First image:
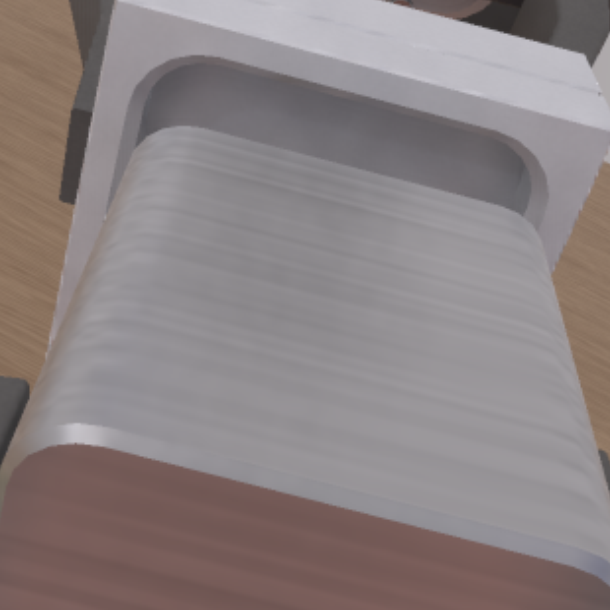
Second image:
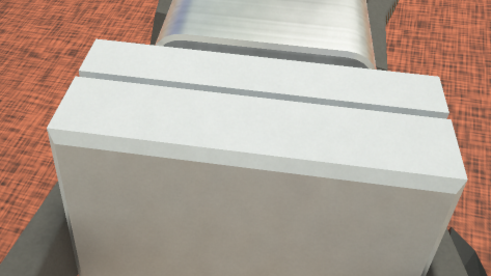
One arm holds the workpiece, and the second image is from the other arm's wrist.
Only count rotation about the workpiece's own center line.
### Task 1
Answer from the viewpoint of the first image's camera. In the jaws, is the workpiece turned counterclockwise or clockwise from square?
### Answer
Clockwise

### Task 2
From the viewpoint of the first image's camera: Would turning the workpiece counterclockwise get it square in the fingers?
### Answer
Yes
